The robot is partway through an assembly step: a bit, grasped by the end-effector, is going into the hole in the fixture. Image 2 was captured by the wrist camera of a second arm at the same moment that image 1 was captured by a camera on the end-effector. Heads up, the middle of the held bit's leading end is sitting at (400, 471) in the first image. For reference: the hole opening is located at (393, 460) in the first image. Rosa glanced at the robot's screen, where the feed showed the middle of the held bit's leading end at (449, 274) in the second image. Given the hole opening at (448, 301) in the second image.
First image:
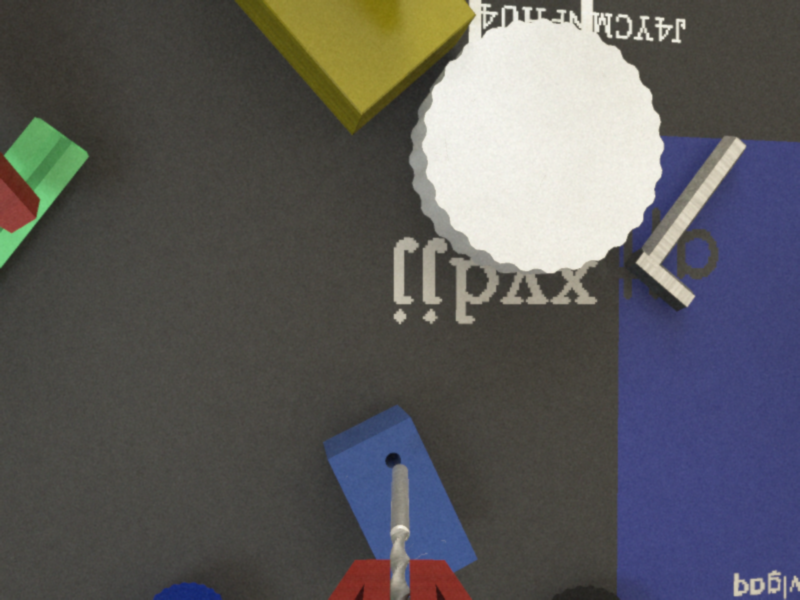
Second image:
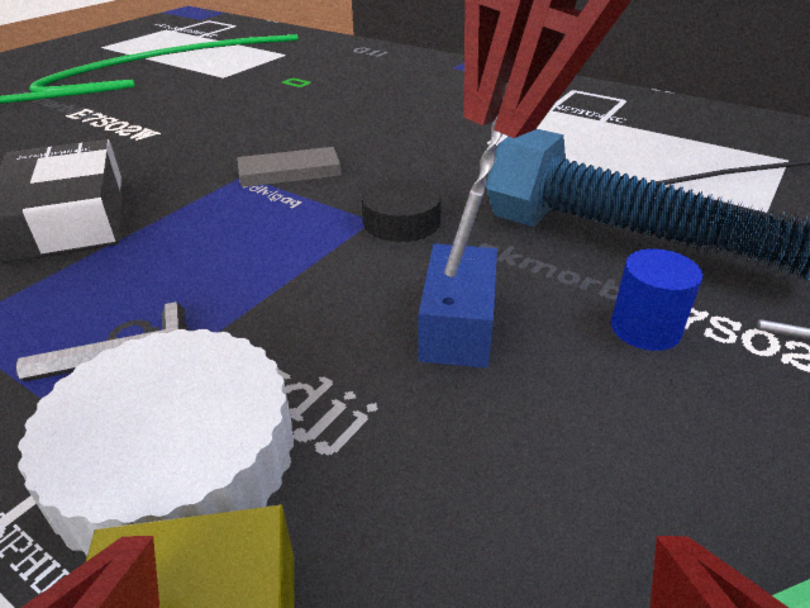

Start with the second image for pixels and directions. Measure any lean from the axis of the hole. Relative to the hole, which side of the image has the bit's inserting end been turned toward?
Left
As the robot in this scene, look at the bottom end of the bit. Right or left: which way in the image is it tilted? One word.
left
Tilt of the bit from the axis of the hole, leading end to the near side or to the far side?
Near side
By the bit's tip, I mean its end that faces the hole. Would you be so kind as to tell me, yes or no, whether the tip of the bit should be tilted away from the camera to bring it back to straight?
Yes
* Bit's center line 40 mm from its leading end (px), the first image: (400, 588)
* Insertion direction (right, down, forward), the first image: [-0.17, -0.01, 0.99]
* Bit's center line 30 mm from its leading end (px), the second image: (483, 172)
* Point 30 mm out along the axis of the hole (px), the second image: (452, 206)
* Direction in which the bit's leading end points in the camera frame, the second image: [-0.24, 0.81, 0.54]
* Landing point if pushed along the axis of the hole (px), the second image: (448, 301)
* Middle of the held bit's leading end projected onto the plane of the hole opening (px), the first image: (393, 460)
